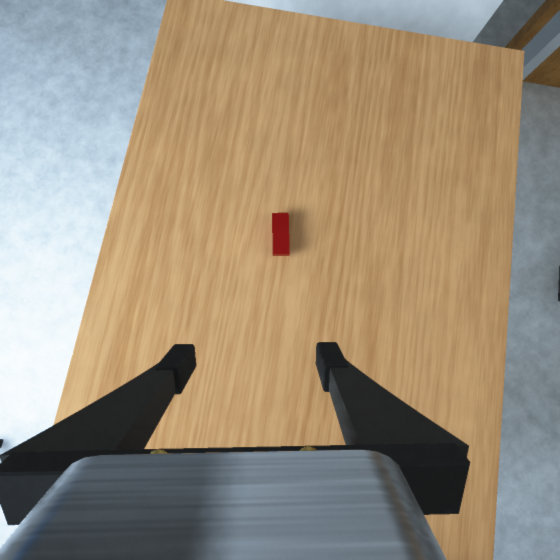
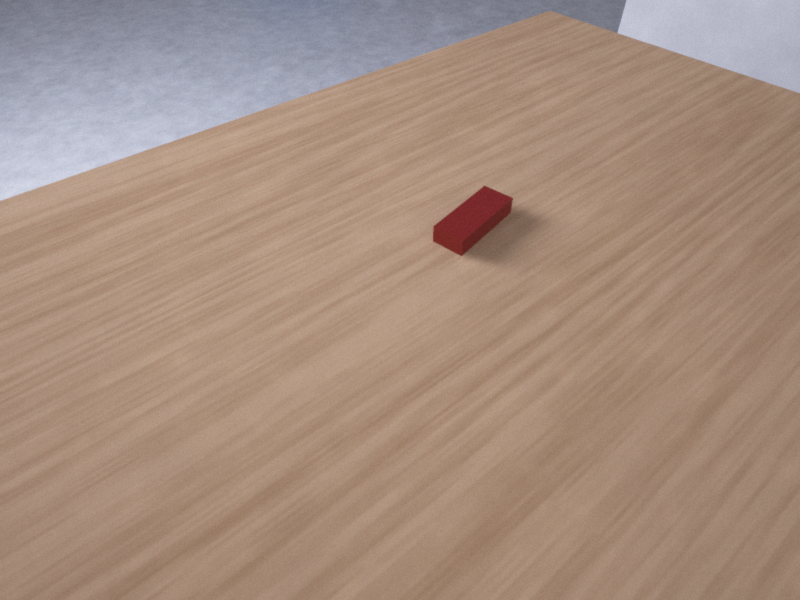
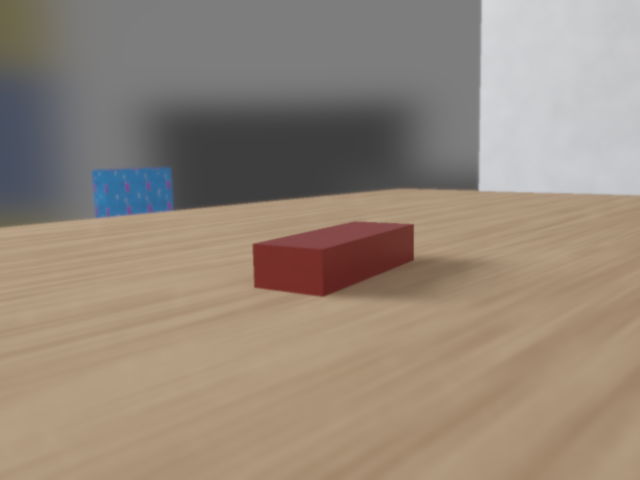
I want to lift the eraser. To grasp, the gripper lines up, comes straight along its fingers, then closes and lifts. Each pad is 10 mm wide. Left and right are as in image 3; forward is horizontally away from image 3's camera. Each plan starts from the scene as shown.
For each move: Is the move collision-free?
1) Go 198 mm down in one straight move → No.
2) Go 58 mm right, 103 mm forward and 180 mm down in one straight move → No.
